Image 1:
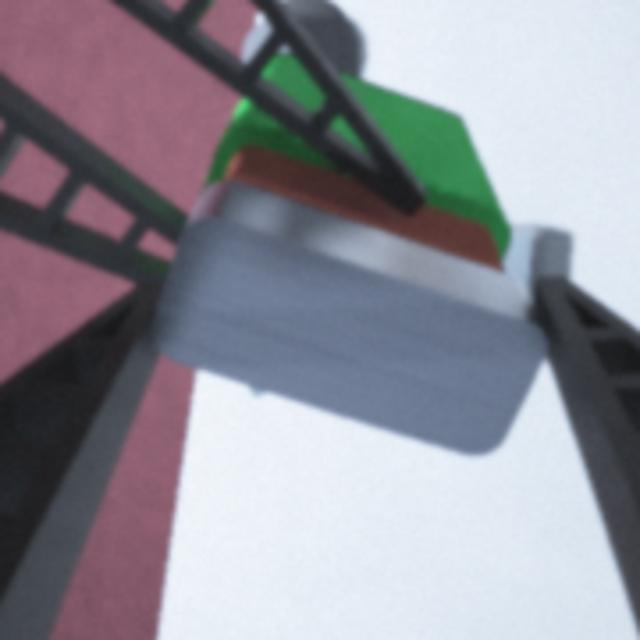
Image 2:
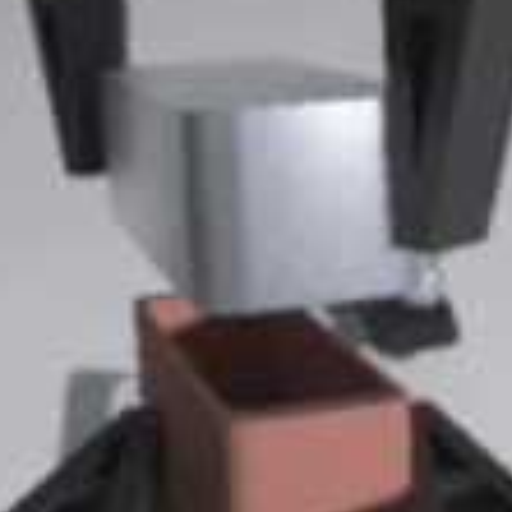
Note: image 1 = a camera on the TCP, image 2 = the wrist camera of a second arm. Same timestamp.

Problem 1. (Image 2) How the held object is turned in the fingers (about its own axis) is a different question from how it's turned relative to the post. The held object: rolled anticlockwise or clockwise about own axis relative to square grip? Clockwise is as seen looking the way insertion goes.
clockwise
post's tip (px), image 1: (351, 270)
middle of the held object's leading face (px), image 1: (351, 295)
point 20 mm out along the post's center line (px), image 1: (350, 316)
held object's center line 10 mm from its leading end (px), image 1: (350, 319)
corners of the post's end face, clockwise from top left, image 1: (226, 168), (511, 267), (468, 364), (192, 271)
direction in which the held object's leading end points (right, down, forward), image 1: [0.04, -0.27, 0.96]
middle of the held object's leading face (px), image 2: (248, 245)
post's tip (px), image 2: (252, 340)
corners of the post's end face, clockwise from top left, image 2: (128, 296), (272, 280), (418, 398), (224, 426)
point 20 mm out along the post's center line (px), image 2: (244, 168)
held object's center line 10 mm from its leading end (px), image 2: (243, 157)
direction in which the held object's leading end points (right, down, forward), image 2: [0.05, 0.96, 0.26]
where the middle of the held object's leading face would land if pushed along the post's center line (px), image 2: (252, 340)
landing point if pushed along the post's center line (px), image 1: (351, 270)
